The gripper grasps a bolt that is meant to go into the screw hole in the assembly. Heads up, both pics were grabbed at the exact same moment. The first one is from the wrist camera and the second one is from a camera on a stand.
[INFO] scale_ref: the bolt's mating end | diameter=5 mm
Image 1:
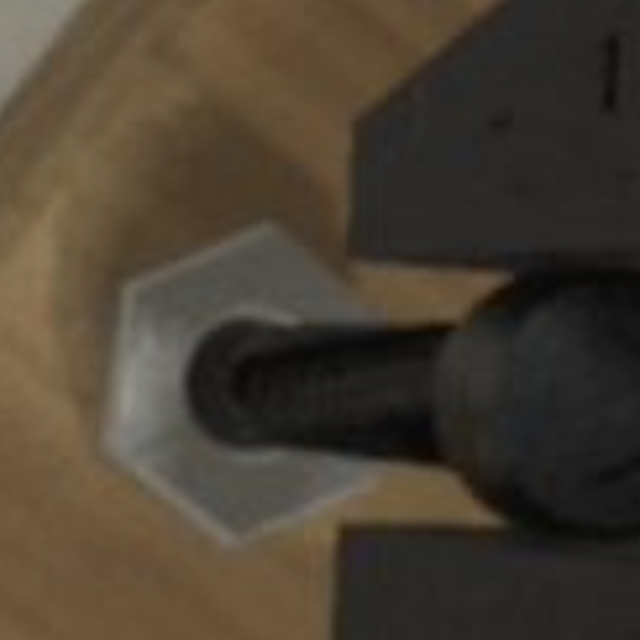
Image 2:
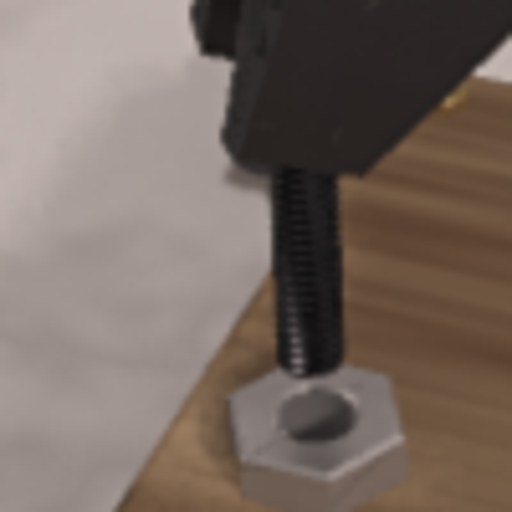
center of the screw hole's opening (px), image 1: (254, 384)
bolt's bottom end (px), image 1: (285, 386)
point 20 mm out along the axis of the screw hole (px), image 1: (419, 391)
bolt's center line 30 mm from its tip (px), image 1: (603, 404)
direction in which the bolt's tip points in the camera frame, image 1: [-0.17, 0.04, 0.98]
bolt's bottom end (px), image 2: (310, 359)
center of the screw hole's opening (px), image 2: (316, 413)
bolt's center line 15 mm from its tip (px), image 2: (304, 193)
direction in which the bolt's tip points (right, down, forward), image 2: [0.02, 0.80, 0.60]
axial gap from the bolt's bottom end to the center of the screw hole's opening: 5.2 mm
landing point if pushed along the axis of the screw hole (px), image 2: (313, 414)
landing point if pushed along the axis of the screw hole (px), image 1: (249, 384)

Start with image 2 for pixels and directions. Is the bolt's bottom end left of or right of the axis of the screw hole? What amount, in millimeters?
left, 0.2 mm

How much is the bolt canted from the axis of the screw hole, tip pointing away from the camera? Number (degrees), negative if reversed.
0
